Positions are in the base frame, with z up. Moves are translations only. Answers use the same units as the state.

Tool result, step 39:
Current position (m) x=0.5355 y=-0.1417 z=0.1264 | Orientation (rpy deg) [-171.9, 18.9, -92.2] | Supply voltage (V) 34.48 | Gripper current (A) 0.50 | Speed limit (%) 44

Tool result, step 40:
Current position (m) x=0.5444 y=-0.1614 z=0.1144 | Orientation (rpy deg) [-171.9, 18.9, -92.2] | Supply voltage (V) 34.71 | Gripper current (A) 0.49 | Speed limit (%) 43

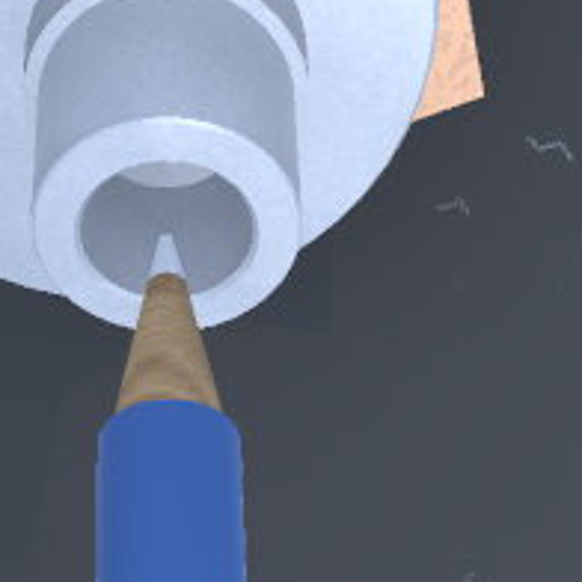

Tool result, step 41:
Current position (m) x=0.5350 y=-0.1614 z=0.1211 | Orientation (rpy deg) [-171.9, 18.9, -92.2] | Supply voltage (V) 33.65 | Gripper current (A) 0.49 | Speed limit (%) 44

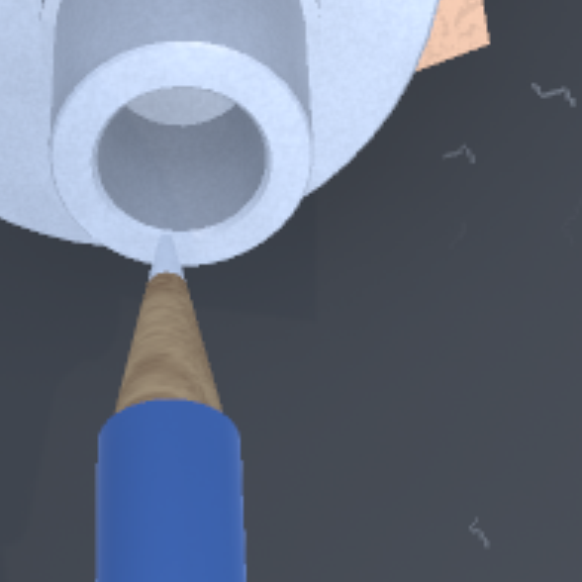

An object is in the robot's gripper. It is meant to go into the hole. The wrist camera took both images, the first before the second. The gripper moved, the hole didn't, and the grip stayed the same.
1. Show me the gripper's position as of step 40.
x=0.5444 y=-0.1614 z=0.1144

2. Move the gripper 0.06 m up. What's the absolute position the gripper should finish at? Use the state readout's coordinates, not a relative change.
x=0.5350 y=-0.1614 z=0.1811

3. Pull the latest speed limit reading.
44%
